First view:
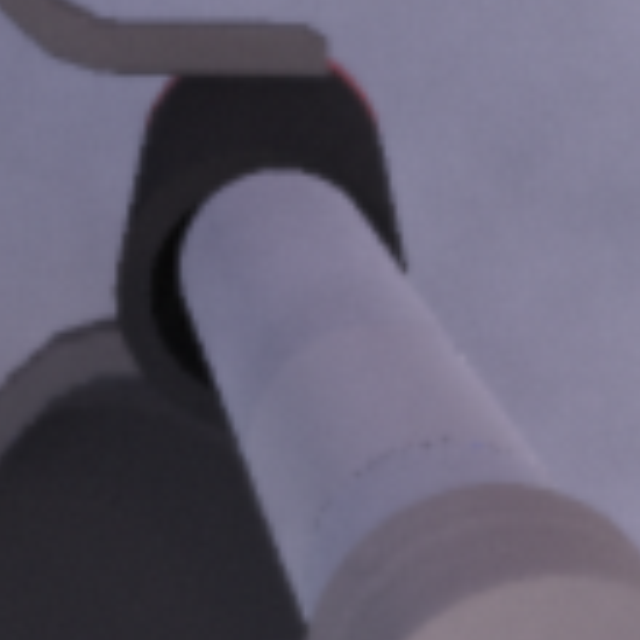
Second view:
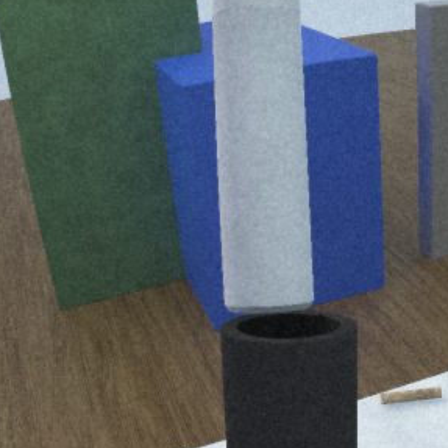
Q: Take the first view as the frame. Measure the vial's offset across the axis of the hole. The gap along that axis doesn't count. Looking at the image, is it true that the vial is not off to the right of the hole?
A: No

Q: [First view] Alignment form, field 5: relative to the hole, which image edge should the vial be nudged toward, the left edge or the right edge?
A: Left edge

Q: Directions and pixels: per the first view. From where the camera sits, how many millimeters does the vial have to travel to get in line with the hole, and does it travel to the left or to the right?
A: 1 mm, to the left

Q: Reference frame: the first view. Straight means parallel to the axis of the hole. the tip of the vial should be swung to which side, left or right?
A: right

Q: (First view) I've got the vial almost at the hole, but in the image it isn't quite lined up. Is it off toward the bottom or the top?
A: top

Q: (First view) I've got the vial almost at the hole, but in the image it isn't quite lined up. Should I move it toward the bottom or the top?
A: bottom

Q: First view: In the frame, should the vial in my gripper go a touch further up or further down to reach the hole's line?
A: down
